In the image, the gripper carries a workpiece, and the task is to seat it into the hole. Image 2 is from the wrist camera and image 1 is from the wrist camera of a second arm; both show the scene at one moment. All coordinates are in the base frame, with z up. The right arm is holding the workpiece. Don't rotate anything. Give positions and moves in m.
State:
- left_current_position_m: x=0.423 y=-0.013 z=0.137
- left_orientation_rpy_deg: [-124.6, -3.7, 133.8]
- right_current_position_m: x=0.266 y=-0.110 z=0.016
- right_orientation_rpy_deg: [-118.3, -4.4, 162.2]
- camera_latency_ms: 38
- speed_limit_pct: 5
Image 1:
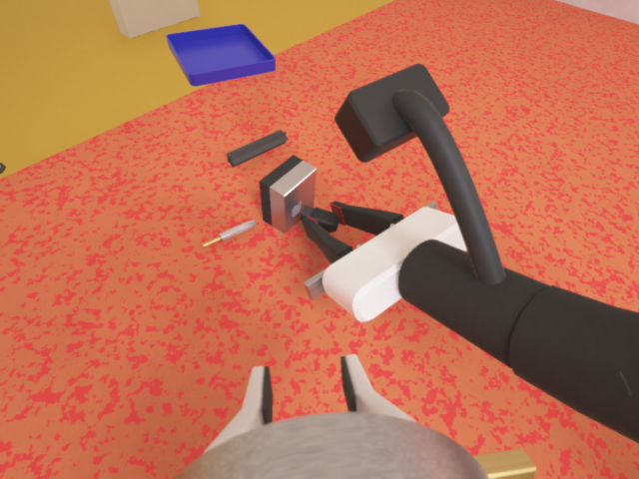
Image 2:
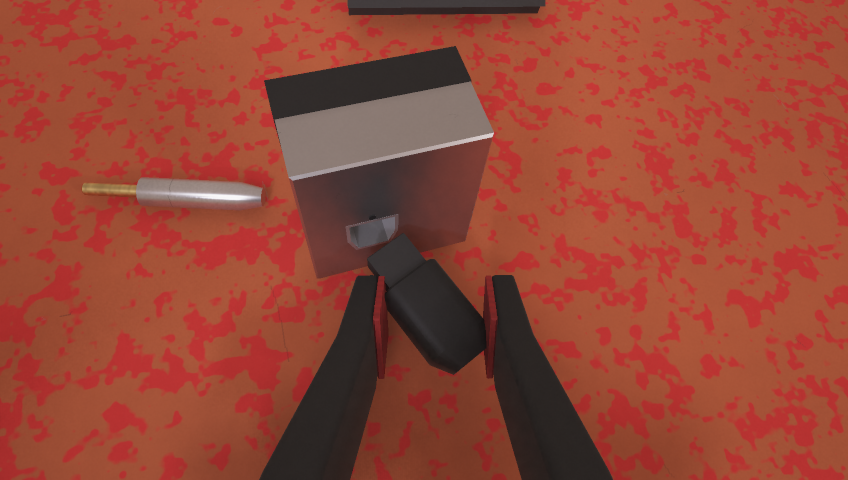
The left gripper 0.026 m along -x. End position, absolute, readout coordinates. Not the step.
x=0.397 y=-0.013 z=0.137

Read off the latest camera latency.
38 ms
